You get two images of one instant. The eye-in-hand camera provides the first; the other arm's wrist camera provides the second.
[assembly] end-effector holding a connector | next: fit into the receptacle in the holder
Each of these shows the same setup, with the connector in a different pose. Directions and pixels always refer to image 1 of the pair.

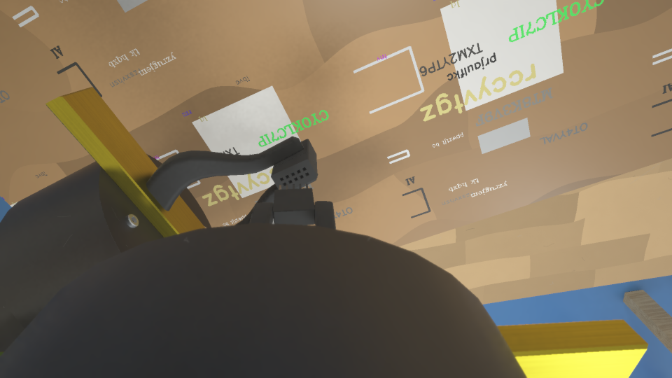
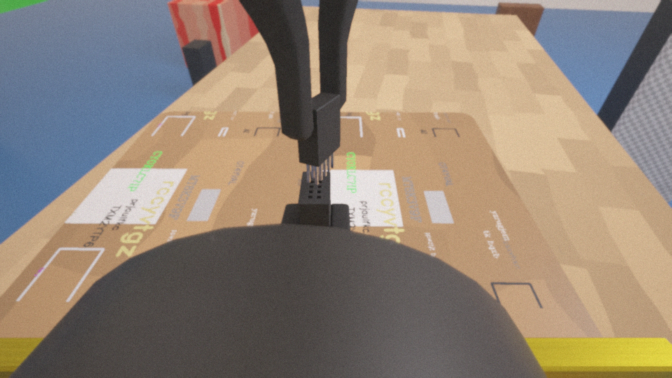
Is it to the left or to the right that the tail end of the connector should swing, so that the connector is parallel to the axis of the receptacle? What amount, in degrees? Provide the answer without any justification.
3° left
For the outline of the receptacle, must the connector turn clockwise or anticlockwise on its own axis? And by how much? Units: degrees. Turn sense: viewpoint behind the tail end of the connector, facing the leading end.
25° anticlockwise
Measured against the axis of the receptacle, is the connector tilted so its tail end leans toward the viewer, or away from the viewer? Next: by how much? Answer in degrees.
2° toward
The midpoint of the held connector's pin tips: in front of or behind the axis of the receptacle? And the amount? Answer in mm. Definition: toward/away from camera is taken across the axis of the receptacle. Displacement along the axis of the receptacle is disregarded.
2.3 mm behind
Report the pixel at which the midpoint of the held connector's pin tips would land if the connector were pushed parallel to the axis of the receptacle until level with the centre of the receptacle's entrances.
(294, 181)
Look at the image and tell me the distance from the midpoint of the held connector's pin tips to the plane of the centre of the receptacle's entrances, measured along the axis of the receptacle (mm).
5.2

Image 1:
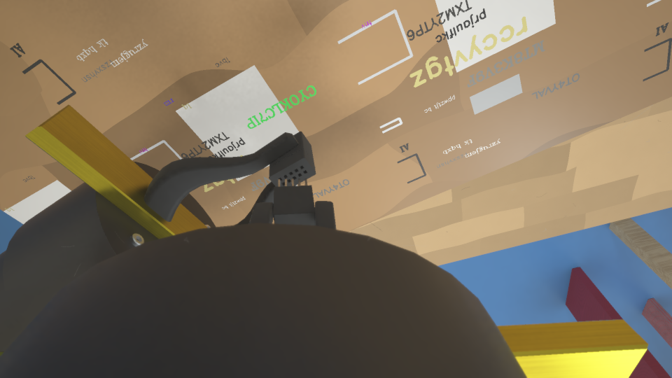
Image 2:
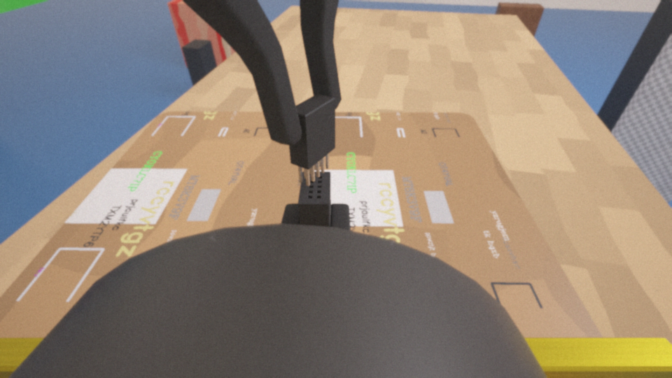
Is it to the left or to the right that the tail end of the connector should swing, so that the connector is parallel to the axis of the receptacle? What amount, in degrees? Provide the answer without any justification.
0°
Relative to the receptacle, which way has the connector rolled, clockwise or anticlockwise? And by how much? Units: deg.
32° clockwise
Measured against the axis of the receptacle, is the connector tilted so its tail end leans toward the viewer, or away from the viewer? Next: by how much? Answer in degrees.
0°
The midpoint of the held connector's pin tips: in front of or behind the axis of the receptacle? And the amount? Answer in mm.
0.1 mm behind
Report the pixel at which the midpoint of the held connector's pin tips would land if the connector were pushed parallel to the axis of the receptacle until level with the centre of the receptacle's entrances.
(292, 176)
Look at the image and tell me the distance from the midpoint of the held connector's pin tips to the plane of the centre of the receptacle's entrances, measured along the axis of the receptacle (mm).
4.4

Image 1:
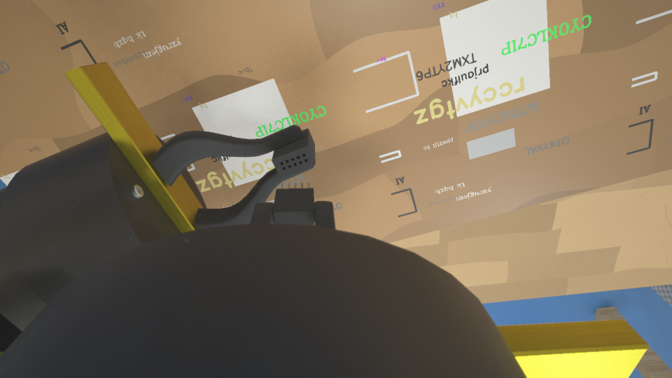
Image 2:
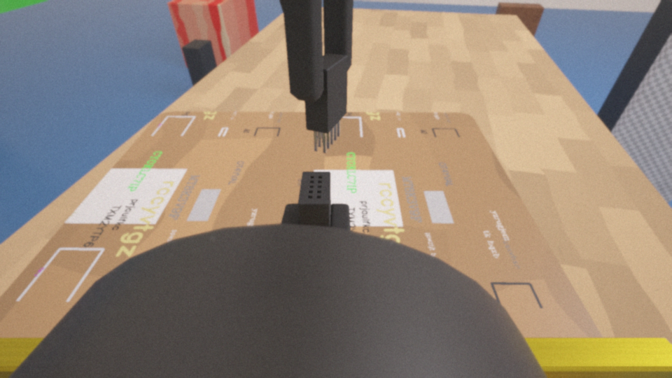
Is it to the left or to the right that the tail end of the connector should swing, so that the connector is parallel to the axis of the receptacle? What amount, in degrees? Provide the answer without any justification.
1° left
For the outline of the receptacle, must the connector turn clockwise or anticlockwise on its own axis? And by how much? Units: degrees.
21° anticlockwise
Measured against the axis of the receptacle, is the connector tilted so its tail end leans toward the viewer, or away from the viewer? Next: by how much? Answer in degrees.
0°
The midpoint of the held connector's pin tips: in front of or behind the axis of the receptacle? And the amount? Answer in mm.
3.8 mm behind
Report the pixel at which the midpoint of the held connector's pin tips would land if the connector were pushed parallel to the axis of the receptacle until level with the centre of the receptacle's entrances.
(297, 170)
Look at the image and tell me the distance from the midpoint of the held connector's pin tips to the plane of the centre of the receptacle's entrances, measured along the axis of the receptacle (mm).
15.3

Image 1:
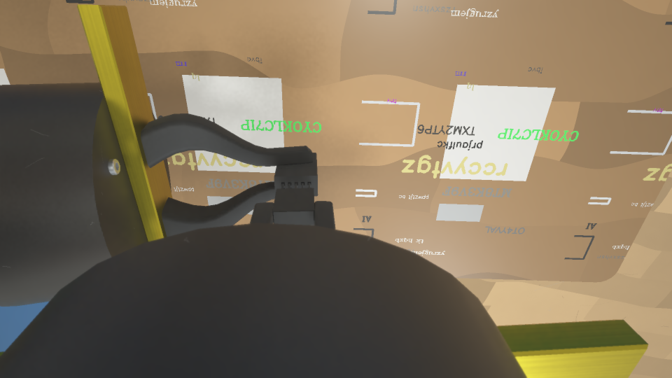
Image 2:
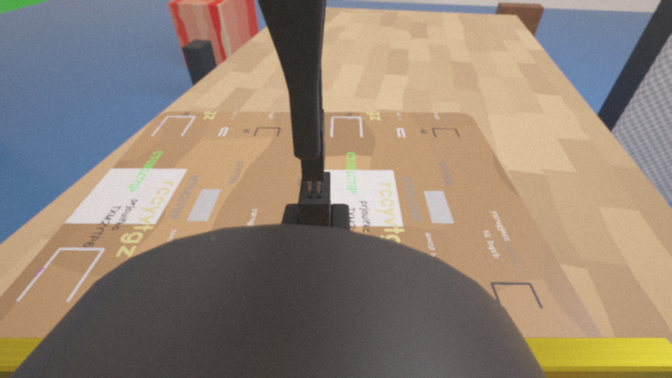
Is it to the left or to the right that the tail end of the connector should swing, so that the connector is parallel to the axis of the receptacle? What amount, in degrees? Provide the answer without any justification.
0°
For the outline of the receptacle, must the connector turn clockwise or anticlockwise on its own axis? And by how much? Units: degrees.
0°
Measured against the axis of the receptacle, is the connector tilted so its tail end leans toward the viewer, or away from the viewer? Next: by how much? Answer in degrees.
0°
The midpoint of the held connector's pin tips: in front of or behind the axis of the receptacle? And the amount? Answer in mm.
0.0 mm
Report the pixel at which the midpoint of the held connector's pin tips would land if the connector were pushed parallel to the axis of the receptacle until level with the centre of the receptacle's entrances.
(296, 186)
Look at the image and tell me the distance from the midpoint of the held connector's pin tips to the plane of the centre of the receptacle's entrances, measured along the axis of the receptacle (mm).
0.1

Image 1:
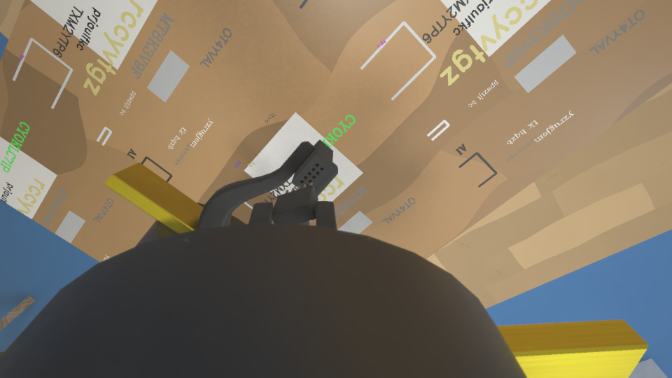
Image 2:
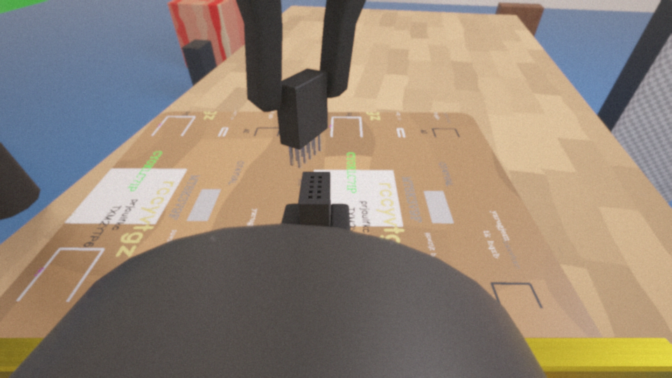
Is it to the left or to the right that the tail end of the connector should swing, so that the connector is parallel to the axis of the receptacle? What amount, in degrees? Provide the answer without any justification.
0°
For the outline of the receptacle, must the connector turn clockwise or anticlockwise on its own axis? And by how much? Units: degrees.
29° anticlockwise
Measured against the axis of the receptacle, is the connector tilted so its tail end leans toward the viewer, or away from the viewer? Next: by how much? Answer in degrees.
0°
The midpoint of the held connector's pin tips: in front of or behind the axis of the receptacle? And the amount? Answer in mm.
1.9 mm behind
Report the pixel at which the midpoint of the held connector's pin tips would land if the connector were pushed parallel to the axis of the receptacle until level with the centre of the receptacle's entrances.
(303, 177)
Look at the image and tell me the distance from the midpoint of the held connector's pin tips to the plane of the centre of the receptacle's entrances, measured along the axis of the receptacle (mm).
12.4
